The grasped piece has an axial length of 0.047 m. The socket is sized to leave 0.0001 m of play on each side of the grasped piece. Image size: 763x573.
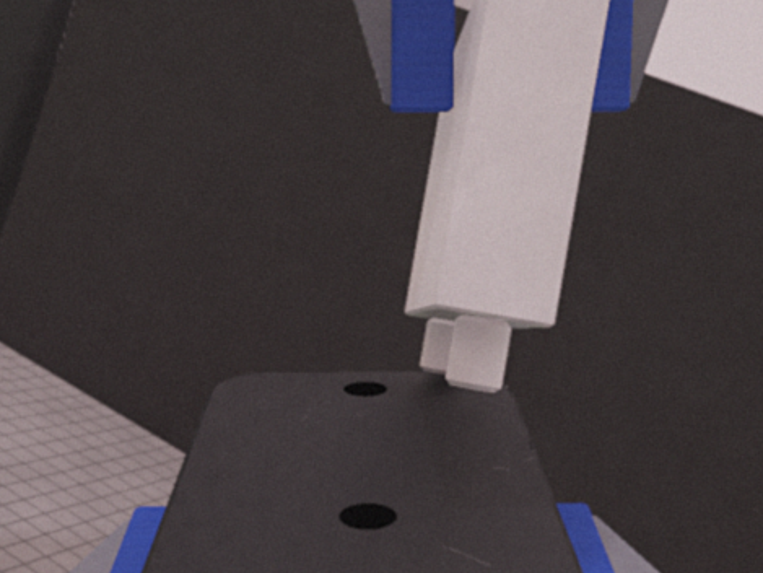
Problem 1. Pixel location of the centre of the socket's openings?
(366, 443)
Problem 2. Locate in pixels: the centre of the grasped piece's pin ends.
(453, 379)
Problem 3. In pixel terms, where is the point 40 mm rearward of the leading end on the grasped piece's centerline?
(506, 72)
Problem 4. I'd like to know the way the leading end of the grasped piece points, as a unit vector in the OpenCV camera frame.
[-0.17, 0.98, -0.02]
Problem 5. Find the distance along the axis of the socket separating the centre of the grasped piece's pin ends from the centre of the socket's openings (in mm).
7 mm
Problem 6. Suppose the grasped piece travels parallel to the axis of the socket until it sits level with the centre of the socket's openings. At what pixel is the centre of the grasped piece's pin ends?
(453, 428)
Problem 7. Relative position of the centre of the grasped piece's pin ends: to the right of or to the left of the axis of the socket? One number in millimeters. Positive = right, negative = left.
+11
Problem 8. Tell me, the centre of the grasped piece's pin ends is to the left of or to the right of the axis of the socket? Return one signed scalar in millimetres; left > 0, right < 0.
-11
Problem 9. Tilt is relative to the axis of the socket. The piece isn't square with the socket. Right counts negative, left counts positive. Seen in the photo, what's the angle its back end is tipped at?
-9°
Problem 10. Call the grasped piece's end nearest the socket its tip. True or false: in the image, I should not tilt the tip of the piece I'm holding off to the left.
True
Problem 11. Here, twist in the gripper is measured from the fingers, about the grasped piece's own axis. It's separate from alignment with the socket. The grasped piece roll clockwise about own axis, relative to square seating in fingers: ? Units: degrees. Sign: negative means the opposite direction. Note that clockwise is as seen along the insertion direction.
-1
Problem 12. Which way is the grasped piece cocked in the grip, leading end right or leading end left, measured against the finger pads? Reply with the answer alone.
Left
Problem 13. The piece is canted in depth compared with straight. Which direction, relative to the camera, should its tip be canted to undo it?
Away from the camera
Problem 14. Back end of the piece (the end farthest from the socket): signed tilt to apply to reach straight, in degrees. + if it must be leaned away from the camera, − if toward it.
-18°
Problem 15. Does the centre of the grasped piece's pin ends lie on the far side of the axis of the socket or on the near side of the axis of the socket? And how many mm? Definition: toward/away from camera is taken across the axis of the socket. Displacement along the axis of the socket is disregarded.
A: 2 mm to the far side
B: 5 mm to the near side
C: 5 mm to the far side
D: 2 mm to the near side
C
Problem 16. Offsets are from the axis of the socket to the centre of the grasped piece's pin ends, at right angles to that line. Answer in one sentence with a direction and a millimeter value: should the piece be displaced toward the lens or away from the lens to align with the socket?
It should be displaced 5 mm toward the lens.
